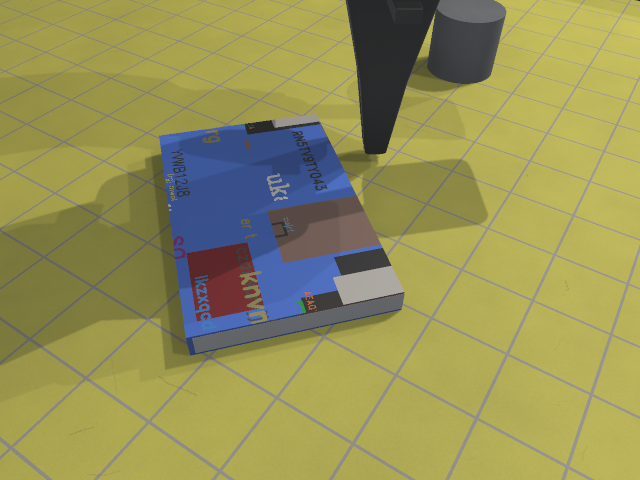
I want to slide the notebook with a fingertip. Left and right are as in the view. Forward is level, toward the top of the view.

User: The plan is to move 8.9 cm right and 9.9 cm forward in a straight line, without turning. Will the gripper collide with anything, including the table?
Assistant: Yes.
